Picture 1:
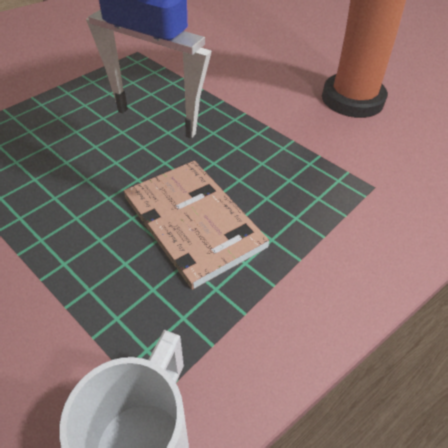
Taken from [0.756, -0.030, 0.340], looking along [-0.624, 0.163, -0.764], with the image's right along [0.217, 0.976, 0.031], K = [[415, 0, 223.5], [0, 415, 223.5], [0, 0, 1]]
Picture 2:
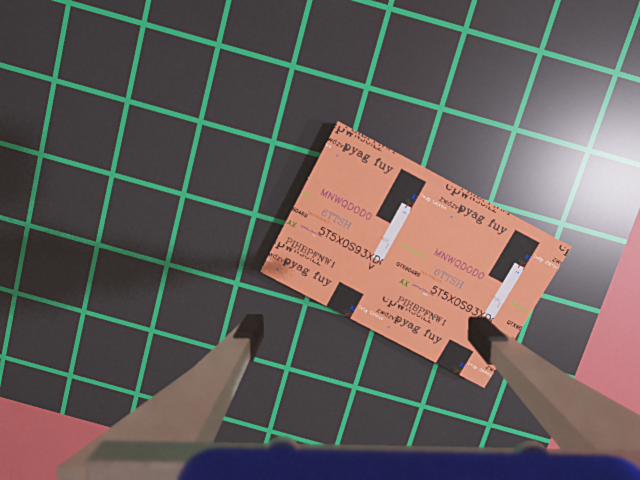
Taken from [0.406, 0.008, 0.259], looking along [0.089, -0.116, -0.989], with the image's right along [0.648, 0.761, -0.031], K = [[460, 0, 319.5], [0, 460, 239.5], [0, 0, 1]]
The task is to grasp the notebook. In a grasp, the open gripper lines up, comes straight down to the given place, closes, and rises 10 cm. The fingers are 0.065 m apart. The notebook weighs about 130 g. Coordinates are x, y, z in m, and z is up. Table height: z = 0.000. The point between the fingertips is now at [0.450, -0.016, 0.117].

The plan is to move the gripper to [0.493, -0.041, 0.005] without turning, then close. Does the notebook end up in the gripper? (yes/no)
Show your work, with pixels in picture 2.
Open fingertips: [310, 345] and [423, 346]
Their height above the table: 0.005 m
Way in: a finger hits the notebook at [436, 345].
Answer: no
